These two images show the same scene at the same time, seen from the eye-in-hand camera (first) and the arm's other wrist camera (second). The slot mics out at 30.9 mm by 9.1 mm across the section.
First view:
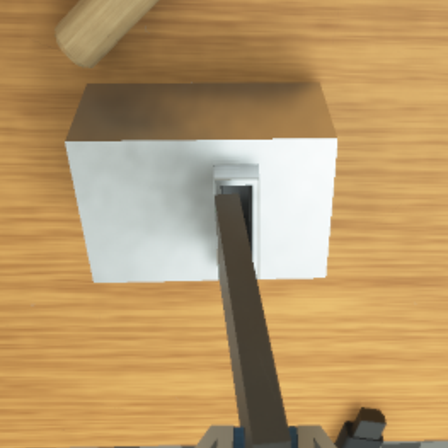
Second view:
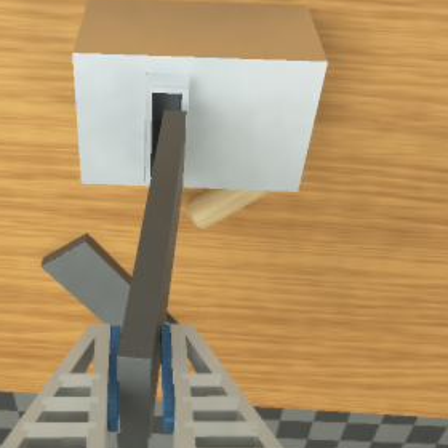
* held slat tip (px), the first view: (228, 238)
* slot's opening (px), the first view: (237, 232)
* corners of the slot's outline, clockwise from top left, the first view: (220, 185), (252, 185), (253, 275), (224, 275)
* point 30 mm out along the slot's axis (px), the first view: (240, 291)
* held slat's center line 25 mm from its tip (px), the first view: (236, 287)
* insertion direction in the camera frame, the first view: [-0.06, -0.69, 0.72]
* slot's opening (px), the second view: (165, 138)
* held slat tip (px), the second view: (173, 151)
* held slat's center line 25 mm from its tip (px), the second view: (166, 199)
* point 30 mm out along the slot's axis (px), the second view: (163, 194)
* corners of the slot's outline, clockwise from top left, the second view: (152, 92), (182, 93), (177, 178), (150, 177)
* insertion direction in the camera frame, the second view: [0.04, -0.70, 0.71]
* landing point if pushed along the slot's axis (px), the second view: (174, 142)
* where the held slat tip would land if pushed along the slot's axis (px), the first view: (228, 229)
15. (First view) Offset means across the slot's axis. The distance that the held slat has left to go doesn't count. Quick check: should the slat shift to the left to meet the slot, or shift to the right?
It should shift to the right.
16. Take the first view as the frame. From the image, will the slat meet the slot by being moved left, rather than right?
No
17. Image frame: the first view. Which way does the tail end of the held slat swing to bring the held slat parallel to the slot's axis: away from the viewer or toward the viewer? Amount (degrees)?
away, 1°
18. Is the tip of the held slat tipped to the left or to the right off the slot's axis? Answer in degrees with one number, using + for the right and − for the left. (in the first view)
-4
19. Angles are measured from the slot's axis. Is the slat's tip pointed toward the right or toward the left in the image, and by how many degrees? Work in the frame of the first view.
Toward the left, 4°
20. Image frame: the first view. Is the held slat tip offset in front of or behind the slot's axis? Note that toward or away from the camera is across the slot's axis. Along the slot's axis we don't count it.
in front
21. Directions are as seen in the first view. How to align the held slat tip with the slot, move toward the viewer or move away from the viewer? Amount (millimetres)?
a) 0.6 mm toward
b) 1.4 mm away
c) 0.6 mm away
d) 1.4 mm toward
b
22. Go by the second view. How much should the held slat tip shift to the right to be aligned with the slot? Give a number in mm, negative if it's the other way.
-2.8
